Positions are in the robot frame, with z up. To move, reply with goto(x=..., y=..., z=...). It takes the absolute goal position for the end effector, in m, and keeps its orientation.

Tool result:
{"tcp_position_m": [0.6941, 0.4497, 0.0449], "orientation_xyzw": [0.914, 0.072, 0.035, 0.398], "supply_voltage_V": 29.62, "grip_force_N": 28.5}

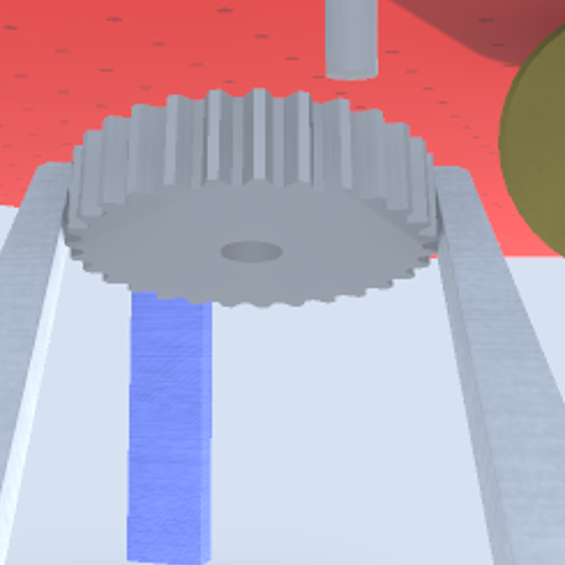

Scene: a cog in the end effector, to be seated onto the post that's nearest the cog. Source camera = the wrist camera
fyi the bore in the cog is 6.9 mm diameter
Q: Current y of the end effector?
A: 0.4497

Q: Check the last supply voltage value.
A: 29.62 V
